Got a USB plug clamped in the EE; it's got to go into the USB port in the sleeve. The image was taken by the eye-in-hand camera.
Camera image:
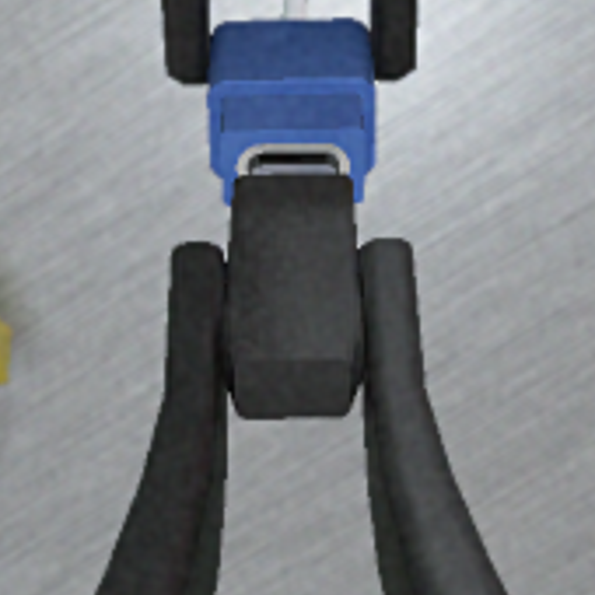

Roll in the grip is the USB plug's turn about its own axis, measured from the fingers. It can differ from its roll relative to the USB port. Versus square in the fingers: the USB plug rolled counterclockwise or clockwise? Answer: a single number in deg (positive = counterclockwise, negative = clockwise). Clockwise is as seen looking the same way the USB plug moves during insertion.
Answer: 0.0
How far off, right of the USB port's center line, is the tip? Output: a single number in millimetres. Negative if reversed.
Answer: 0.0
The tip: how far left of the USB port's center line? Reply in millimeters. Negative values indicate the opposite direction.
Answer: 0.0
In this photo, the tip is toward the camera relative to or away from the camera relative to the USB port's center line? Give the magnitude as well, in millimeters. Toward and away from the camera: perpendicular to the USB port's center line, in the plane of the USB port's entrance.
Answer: away, 0.1 mm
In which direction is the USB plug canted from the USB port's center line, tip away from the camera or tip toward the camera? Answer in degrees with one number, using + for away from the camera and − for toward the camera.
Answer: 5.1
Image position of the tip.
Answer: (293, 176)
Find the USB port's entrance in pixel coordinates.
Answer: (293, 167)
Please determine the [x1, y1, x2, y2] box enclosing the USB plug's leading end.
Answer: [250, 163, 336, 188]
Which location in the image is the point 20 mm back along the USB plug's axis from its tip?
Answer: (293, 263)
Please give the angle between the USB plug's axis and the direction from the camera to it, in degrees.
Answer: 21.9°
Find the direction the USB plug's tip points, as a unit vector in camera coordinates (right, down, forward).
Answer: [0.00, -0.46, 0.89]
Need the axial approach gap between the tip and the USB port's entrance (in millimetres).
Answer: 1.7 mm
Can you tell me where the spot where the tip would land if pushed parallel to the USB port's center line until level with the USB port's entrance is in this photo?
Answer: (293, 168)
